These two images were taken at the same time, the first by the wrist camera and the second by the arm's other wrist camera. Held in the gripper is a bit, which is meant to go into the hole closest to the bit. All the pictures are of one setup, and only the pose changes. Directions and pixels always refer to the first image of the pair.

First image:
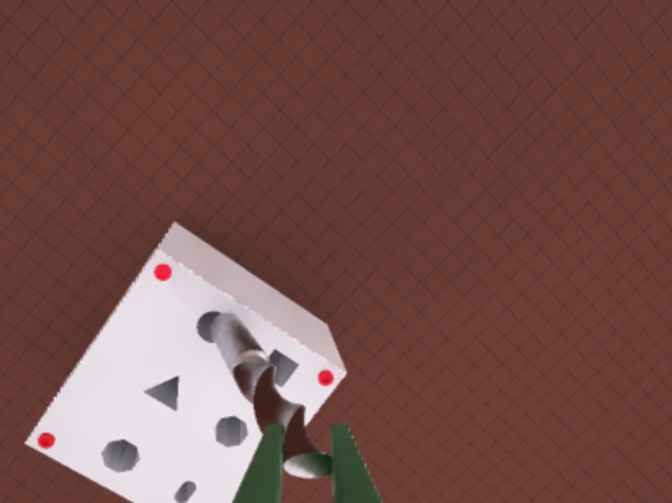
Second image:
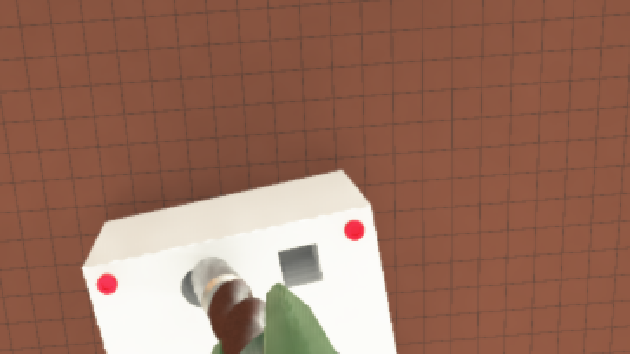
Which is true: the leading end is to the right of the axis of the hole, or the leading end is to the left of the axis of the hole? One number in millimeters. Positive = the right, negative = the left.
4.2
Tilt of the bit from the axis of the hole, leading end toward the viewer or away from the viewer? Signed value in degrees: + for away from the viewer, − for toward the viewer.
5
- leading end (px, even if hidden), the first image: (226, 328)
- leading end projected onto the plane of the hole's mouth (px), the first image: (226, 326)

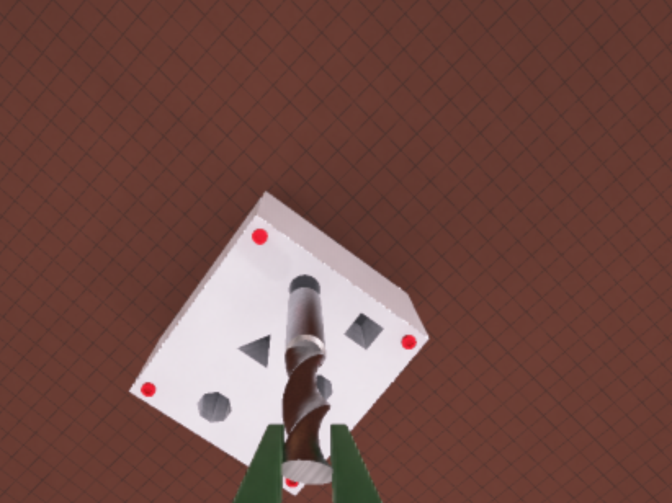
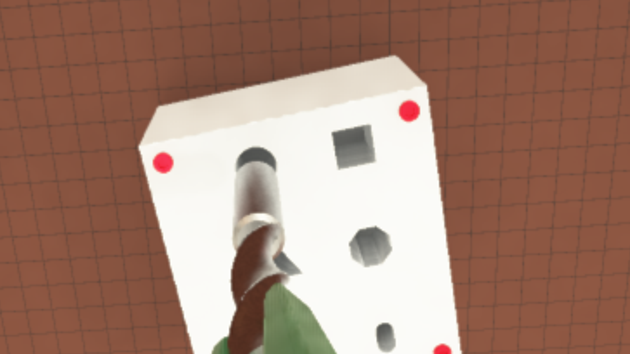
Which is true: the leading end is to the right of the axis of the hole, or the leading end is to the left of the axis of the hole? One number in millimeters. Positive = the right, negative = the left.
0.0
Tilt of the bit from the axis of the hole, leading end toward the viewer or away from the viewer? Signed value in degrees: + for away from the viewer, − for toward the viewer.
0
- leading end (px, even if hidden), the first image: (304, 302)
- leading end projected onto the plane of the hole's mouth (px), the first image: (304, 289)
